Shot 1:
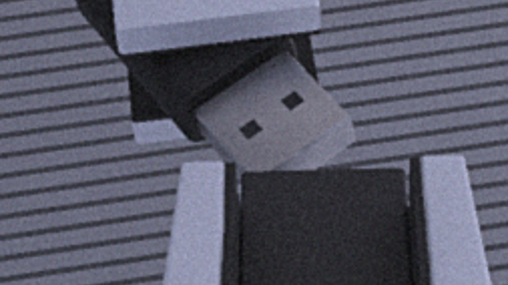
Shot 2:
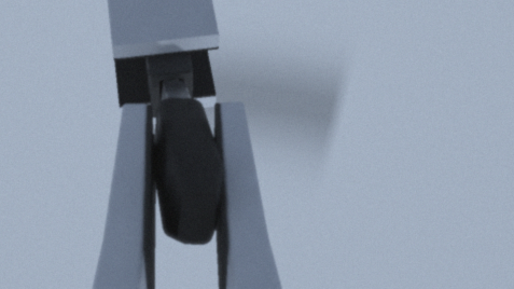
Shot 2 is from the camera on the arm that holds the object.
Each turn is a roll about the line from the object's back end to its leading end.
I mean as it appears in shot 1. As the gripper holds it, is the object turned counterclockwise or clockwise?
Counterclockwise
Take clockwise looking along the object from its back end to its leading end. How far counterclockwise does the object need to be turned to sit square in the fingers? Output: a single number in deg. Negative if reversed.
7
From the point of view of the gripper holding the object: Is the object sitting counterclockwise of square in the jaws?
No
